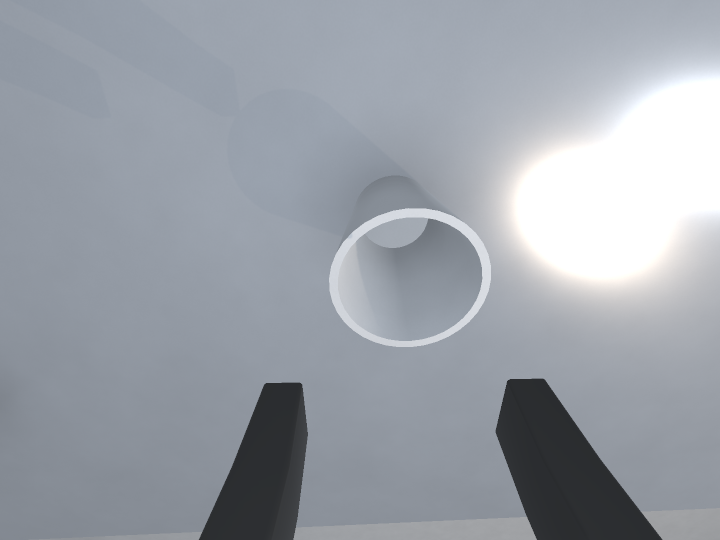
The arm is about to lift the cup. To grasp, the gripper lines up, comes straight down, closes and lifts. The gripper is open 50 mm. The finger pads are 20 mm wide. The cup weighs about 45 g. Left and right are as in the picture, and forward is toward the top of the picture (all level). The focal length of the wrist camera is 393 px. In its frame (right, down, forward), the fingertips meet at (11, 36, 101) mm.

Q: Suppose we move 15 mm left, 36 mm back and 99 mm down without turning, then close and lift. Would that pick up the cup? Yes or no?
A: No
